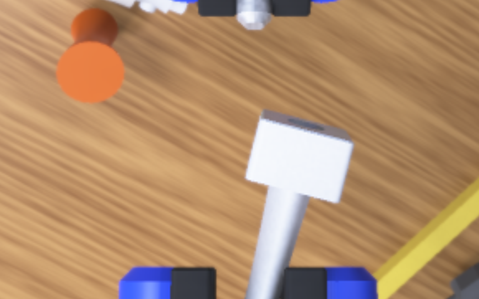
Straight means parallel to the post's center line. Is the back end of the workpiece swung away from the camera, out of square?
Yes
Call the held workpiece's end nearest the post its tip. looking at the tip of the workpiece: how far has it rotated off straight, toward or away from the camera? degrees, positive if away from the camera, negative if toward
-14°
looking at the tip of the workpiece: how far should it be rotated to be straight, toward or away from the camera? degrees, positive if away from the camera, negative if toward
+14°
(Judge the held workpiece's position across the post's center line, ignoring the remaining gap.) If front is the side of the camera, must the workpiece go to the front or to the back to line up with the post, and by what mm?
To the front, 9 mm.
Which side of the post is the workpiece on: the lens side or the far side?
the far side
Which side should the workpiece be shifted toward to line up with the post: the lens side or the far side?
the lens side
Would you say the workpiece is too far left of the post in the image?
No
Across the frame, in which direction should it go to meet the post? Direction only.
left
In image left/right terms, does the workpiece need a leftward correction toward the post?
Yes
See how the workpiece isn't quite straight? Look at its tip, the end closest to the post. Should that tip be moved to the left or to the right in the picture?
Left
